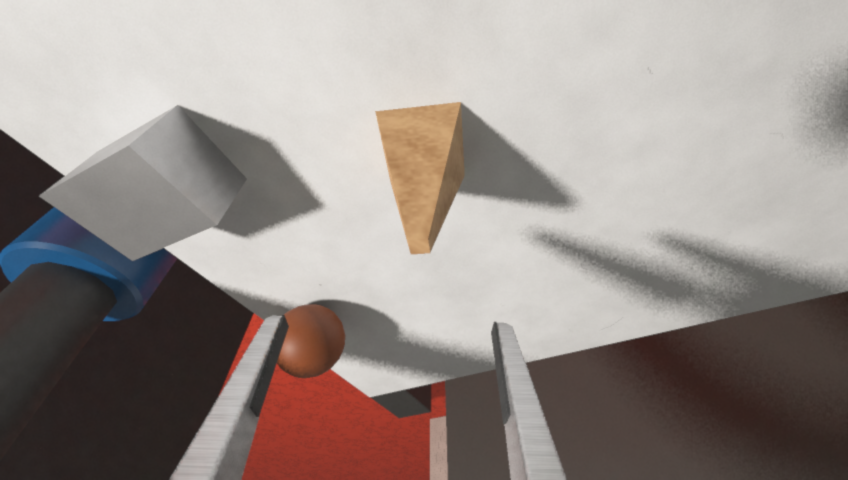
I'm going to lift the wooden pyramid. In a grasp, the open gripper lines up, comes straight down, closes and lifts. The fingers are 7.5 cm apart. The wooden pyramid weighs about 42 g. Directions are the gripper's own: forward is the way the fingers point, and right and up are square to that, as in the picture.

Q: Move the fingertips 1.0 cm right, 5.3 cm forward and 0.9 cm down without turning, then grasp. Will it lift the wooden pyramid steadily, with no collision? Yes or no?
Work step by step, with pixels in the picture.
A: Open fingertips: (343, 240) and (497, 245)
Their height above the table: 6.0 cm
Way in: clear.
Between the pads: nothing. They close 0.5 cm to the side of it.
Answer: No
